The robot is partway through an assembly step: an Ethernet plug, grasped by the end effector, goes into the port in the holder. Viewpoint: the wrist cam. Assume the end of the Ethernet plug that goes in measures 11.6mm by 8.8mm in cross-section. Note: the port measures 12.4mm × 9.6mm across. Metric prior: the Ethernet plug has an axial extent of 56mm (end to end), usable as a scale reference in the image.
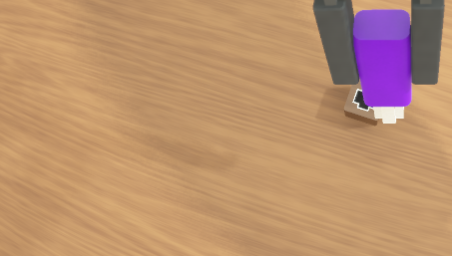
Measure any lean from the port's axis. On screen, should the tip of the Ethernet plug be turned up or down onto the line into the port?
up
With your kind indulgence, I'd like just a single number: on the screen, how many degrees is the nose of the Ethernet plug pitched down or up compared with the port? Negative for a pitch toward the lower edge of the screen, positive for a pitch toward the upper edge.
-17°
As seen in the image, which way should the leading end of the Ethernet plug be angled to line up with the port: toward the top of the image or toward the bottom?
top
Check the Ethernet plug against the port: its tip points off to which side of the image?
Right
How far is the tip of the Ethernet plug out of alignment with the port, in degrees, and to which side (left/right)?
6 degrees, right
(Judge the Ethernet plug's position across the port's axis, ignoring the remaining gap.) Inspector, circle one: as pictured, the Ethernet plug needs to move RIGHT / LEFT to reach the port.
Left
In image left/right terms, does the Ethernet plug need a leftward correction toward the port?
Yes
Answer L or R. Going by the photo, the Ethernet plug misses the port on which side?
R
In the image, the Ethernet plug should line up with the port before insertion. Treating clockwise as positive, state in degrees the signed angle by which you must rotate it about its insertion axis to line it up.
+16°
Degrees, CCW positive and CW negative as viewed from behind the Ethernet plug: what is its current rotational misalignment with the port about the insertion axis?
16°
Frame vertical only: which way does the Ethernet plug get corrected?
Toward the top
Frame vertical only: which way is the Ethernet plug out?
Toward the bottom
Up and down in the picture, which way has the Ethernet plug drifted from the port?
Down
